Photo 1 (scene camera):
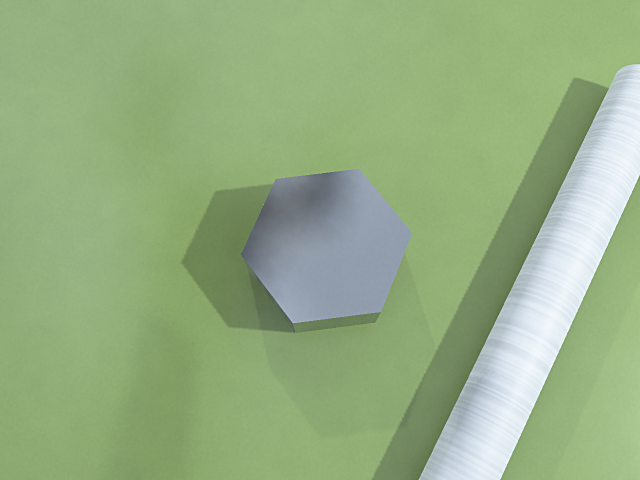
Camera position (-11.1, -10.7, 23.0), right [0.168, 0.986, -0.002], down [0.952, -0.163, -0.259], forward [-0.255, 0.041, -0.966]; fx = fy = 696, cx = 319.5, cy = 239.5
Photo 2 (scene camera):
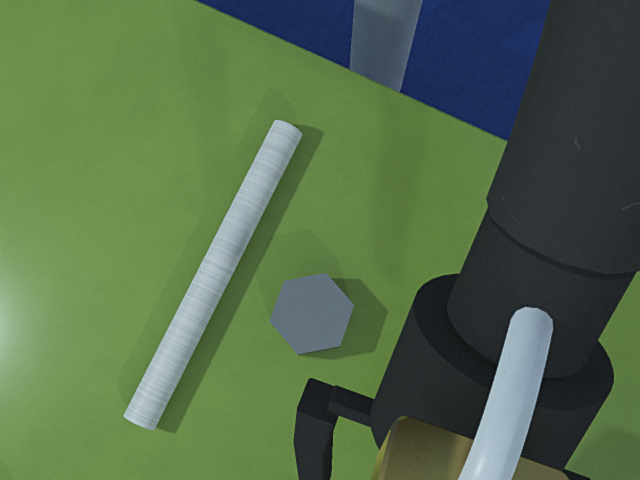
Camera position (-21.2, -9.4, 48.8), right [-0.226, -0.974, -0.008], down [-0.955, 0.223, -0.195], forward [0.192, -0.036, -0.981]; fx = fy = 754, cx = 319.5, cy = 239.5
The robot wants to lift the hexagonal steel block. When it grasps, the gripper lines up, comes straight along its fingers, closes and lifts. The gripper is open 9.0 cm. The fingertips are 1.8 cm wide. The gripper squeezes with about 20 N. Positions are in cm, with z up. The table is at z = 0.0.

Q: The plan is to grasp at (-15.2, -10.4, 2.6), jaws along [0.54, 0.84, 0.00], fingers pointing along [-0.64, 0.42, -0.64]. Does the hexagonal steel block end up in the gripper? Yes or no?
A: No
